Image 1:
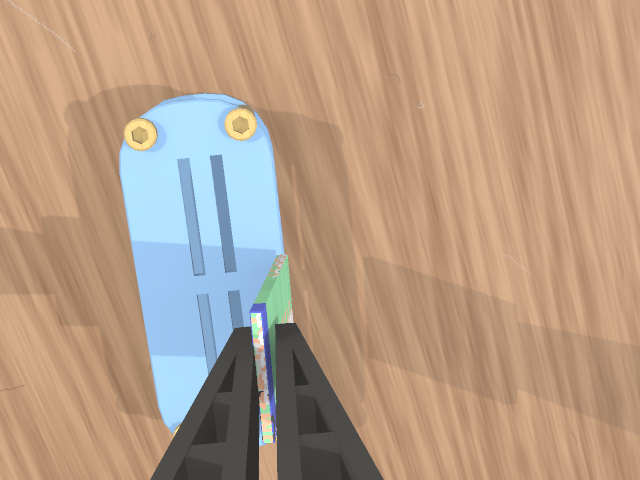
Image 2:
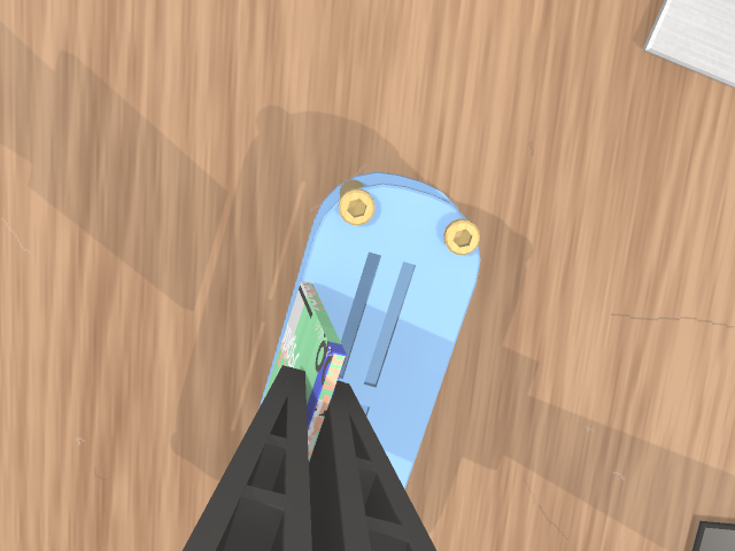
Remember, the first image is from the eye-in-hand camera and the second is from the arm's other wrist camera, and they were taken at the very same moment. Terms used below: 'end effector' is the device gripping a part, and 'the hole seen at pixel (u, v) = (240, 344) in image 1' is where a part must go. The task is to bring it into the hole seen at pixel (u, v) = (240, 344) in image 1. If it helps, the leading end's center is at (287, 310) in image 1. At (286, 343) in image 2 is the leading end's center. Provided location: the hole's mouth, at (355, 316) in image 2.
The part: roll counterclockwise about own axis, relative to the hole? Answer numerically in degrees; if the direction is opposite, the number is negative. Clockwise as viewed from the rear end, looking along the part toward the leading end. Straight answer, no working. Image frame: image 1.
-1
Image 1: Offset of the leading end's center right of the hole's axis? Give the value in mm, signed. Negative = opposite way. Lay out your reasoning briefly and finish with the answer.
Leading end at (287, 310), hole at (240, 344)
Gap along the axis ≈ 2.3 mm
Pushed straight in, it lands at (287, 306)
Its miss has a component of 45.9 px right
Scale that way ≈ 4.78 px/mm
Offset = 45.9 / 4.78 = 9.6 mm
=> 9.6
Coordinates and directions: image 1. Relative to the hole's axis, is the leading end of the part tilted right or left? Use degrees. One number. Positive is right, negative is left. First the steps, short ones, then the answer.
Leading end at (287, 310)
30 mm back along its center line: (264, 374)
If it were straight, that would be at (291, 372)
The difference has a component of 27.4 px left
At about 5.94 px/mm, that's 27.4 / 5.94 = 4.6 mm
Its rear end leans asin(4.6 / 30) = 9° that way, so its leading end points right
=> 9
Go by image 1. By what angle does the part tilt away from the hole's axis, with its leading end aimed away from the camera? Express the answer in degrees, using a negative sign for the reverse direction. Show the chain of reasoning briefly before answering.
If it were straight, the part would be seen about 21° from end-on
It's seen about 22° from end-on
Its rear end leans 22 - 21 = 1° away from the camera, so its leading end points toward the camera
=> -1
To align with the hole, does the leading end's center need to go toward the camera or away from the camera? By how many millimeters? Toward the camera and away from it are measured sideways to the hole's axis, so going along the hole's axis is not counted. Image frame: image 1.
Away, 8.7 mm
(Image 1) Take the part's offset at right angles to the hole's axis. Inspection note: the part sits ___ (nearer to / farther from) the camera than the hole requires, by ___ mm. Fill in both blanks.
Nearer to, 8.7 mm
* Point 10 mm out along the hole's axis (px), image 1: (238, 364)
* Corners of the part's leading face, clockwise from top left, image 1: (277, 254), (287, 254), (296, 363), (287, 363)
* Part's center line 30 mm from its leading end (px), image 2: (312, 421)
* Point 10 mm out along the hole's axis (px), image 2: (358, 335)
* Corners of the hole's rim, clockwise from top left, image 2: (368, 251), (381, 255), (342, 378), (330, 375)
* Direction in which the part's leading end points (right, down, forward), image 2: [-0.21, -0.31, 0.93]
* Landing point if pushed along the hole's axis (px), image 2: (287, 339)
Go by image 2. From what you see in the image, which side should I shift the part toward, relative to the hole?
The right
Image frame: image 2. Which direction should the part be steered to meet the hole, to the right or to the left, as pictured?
It should be steered to the right.
